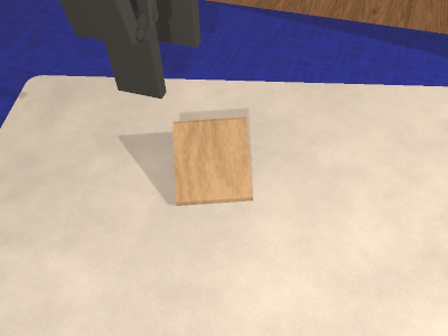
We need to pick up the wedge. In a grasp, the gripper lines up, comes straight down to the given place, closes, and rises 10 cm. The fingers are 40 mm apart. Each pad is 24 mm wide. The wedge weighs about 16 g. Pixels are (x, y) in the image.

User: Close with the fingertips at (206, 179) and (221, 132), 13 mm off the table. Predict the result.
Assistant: A finger hits the wedge on the way in.
